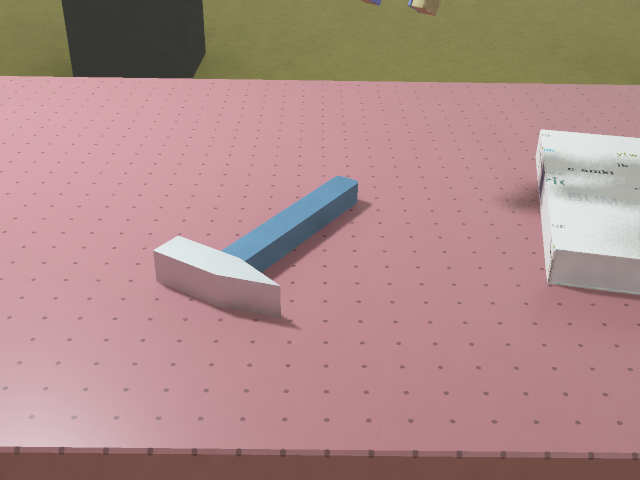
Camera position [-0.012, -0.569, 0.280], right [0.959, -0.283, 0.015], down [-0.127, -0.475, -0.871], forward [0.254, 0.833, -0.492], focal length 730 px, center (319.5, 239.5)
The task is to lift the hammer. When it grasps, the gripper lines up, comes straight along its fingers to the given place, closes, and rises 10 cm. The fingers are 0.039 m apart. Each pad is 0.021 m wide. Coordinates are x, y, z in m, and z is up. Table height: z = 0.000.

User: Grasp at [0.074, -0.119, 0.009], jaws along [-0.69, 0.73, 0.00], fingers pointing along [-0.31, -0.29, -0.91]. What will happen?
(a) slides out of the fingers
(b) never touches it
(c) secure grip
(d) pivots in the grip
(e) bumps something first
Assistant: c
